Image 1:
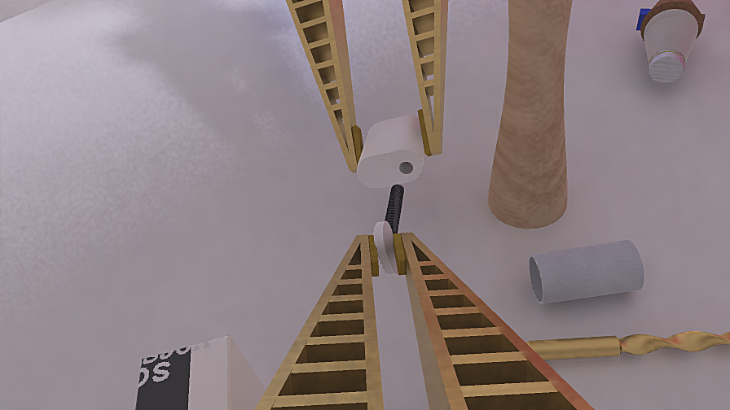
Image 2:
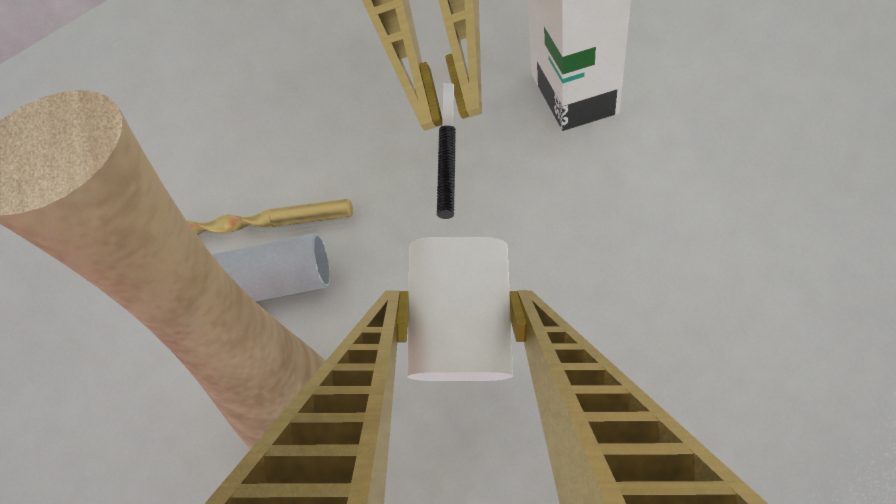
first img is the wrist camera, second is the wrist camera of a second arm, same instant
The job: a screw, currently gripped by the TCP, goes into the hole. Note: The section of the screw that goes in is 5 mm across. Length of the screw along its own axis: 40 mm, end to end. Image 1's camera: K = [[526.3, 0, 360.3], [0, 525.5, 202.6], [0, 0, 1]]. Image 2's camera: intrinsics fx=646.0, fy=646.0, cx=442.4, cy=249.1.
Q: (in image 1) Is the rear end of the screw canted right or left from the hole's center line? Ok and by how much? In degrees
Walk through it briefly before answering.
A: Leading end at [397, 189]
30 mm back along its center line: [388, 241]
If it were straight, that would be at [389, 236]
The difference has a component of 0.3 px left
At about 3.14 px/mm, that's 0.3 / 3.14 = 0.1 mm
Its rear end leans asin(0.1 / 30) = 0° that way
Final answer: 0°
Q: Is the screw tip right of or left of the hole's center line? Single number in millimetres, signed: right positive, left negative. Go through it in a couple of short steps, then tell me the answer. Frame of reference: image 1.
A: Leading end at [397, 189], hole at [406, 168]
Gap along the axis ≈ 10.3 mm
Pushed straight in, it lands at [400, 176]
Its miss has a component of 4.6 px left
Scale that way ≈ 2.63 px/mm
Offset = 4.6 / 2.63 = 1.7 mm
Final answer: -1.7
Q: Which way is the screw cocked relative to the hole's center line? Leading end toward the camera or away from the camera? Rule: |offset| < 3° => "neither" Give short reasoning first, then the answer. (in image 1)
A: If it were straight, the screw would be seen about 30° from end-on
It's seen about 34° from end-on
Its rear end leans 34 - 30 = 4° away from the camera, so its leading end points toward the camera
Final answer: toward
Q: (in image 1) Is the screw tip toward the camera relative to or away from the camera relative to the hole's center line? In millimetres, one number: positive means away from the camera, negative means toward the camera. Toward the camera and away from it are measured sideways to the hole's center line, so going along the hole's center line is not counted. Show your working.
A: Image 1: leading end at [397, 189], hole at [406, 168]
Image 2: leading end at [445, 215], hole at [433, 247]
Let g be the gap along the axis, d the offset away from image 1's camera, and s the offset to the right in image 1
s ≈ -1.8 mm
In image 1 it looks 8.2 mm out along the axis: 0.47 g + 0.88 d + 0.01 s = 8.2
In image 2 it looks 8.7 mm out along the axis: 0.94 g - 0.31 d - 0.14 s = 8.7
Solving: g = 10.3 mm, d = 3.9 mm
Final answer: 3.9
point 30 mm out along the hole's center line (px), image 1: [399, 210]
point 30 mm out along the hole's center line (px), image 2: [433, 145]
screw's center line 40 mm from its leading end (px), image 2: [448, 93]
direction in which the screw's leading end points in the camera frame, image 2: [-0.02, 0.92, -0.39]
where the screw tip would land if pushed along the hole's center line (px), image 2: [445, 250]
